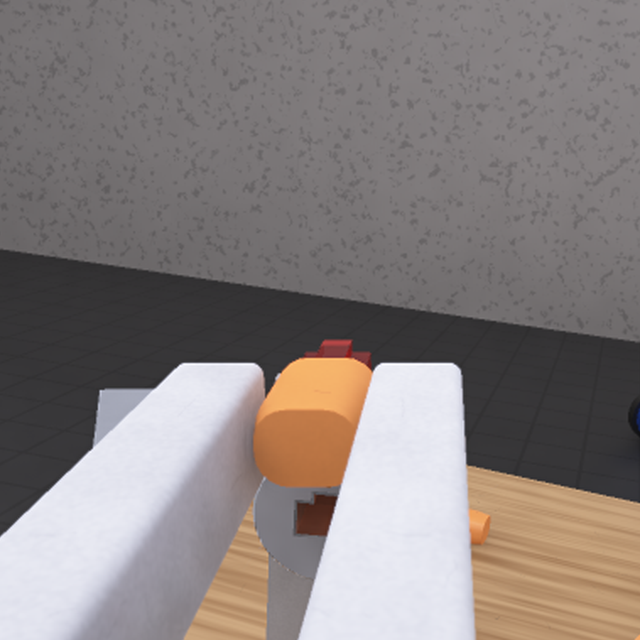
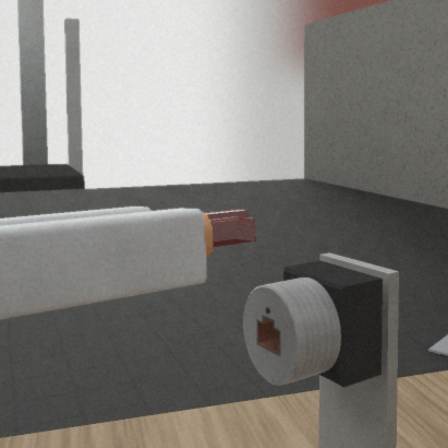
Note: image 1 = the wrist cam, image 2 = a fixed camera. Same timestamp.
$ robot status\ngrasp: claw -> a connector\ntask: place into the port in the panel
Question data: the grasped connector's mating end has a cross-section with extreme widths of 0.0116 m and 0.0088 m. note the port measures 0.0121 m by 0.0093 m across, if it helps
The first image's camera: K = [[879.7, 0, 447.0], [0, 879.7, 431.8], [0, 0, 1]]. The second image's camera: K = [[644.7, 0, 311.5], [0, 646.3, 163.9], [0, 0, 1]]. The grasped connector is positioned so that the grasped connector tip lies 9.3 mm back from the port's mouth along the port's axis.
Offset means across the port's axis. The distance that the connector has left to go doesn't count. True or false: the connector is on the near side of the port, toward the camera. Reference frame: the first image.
True

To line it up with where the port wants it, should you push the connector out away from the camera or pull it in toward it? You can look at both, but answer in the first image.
Push out

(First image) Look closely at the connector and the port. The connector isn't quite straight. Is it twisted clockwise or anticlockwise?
anticlockwise

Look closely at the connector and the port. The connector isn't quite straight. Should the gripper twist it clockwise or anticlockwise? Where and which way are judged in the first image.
clockwise

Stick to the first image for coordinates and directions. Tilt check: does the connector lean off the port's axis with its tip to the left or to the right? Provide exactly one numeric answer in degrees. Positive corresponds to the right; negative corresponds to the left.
0
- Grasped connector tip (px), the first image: (339, 369)
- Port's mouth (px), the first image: (326, 520)
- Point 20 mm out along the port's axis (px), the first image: (312, 568)
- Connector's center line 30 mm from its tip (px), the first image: (316, 425)
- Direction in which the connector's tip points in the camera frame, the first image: [0.00, -0.35, 0.94]
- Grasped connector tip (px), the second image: (245, 228)
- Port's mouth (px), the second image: (268, 337)
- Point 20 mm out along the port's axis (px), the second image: (211, 352)
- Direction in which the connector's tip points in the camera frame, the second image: [0.79, -0.05, 0.62]
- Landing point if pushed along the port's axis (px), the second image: (271, 225)
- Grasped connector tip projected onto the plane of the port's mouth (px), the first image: (345, 355)
